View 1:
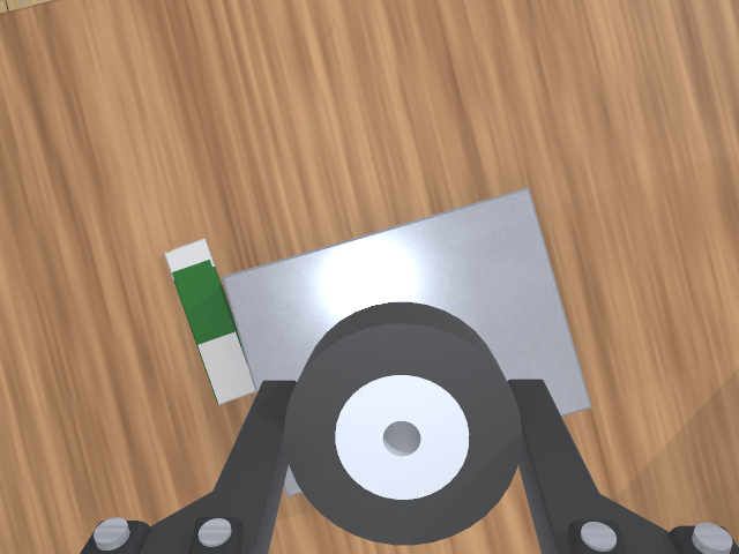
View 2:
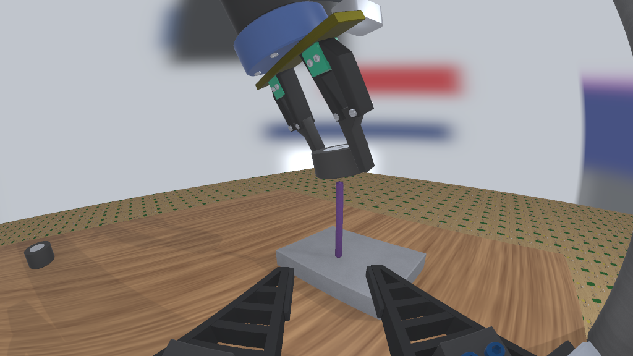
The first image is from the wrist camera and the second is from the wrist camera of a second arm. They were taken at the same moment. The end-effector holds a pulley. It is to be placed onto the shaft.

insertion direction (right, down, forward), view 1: [-0.01, -0.02, 1.00]
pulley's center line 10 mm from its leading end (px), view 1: (401, 419)
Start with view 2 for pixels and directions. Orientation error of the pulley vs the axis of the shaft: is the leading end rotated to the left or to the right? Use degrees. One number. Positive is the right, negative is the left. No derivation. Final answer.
10
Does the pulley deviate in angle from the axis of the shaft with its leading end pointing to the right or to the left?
right
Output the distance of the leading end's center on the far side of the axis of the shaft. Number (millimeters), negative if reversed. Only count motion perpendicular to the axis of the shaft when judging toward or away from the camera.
8.4
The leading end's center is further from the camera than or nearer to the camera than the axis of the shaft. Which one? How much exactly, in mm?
further, 8.4 mm
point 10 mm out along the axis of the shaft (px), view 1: (427, 439)
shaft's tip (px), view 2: (339, 181)
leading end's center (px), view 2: (343, 171)
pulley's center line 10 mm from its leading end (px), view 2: (341, 158)
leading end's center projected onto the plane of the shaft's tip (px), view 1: (399, 393)
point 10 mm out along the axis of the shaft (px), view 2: (339, 168)
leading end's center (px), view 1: (401, 400)
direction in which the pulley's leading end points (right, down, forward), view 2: [0.20, 0.96, 0.21]
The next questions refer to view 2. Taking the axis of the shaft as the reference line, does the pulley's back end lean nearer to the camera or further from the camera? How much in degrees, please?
nearer, 3 degrees
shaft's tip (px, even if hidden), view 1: (421, 426)
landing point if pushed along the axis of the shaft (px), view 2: (343, 179)
